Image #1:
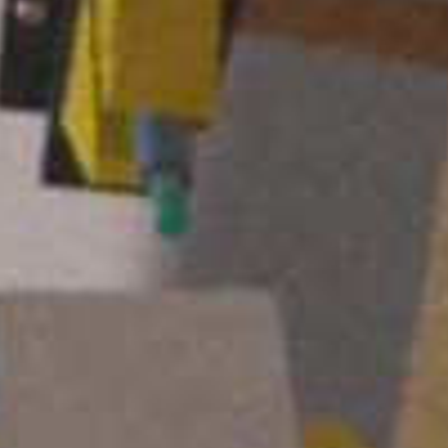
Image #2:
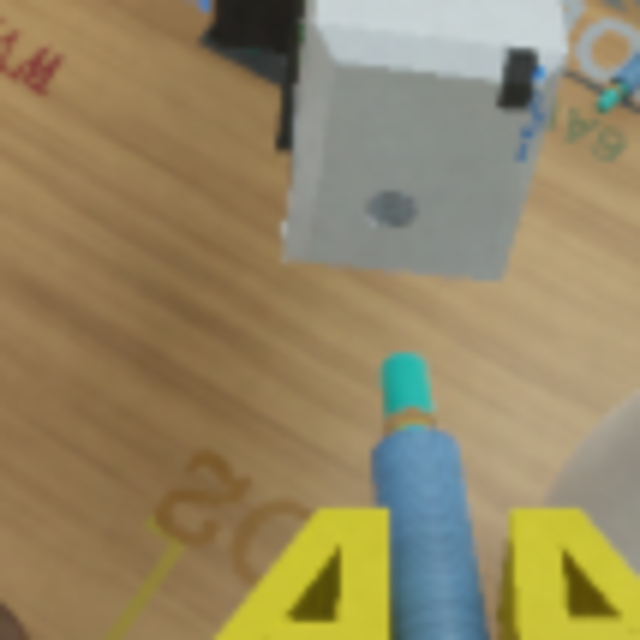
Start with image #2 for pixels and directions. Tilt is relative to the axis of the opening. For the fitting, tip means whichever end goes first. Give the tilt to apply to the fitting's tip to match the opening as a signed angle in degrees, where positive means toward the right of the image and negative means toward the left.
+5°

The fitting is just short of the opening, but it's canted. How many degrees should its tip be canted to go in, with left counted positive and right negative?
-5°

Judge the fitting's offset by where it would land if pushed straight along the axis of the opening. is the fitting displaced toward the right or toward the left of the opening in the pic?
toward the right

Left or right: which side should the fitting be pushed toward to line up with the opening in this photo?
left

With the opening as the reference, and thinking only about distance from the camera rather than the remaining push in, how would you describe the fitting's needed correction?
Closer to the camera

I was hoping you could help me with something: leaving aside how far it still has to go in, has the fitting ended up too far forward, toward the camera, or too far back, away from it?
back
